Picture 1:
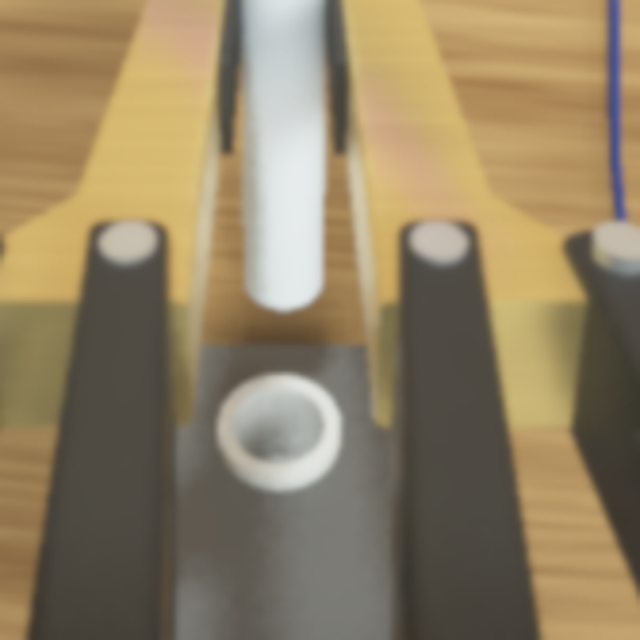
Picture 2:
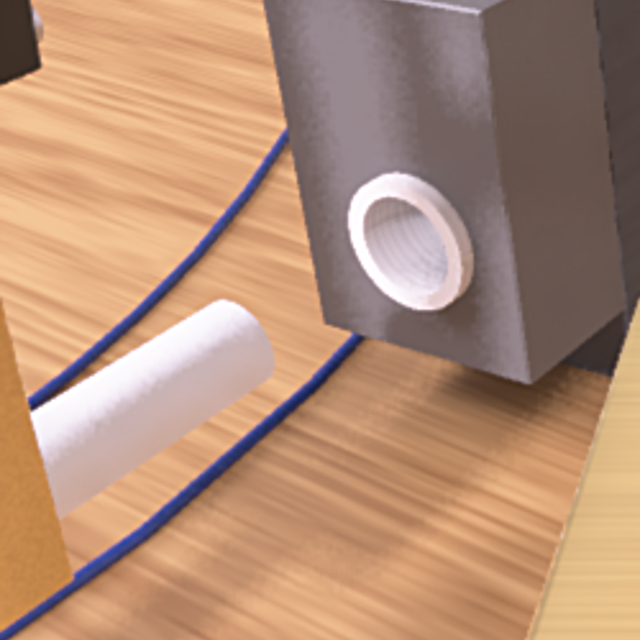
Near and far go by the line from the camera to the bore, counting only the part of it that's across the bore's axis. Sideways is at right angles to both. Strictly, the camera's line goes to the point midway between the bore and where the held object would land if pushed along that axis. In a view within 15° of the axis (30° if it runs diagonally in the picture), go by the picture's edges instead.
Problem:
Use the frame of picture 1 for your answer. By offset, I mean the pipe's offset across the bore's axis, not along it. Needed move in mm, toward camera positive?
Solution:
-0.8 mm
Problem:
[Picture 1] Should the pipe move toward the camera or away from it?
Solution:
away
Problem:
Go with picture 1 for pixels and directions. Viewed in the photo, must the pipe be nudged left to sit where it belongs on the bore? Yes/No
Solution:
Yes
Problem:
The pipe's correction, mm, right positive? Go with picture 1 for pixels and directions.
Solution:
-0.7 mm
